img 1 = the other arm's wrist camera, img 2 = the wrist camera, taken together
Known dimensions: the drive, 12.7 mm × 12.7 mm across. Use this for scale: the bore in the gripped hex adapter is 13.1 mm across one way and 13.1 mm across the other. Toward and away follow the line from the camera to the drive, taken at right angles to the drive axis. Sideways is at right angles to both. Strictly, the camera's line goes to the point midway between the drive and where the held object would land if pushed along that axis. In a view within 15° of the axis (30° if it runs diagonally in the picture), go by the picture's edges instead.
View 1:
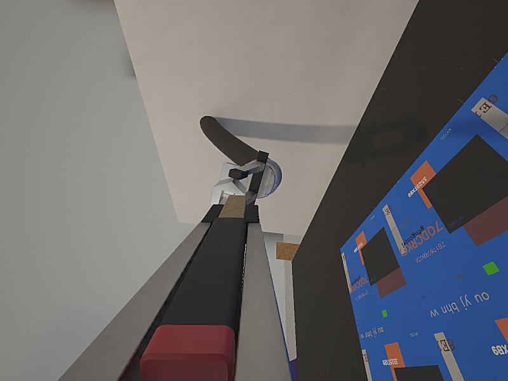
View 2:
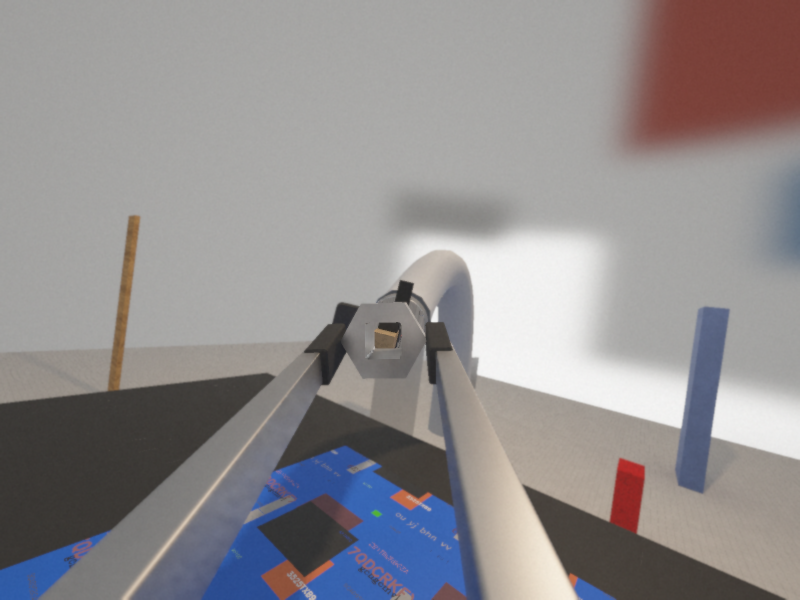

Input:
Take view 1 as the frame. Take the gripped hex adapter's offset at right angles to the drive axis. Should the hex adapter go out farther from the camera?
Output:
No
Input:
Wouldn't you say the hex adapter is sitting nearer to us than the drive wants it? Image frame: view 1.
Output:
No
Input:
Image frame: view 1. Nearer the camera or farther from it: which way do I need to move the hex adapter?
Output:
Nearer the camera.
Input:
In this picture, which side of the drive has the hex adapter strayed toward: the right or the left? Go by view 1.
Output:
It has strayed toward the left.
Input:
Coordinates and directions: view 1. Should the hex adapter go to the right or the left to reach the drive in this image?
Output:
The right
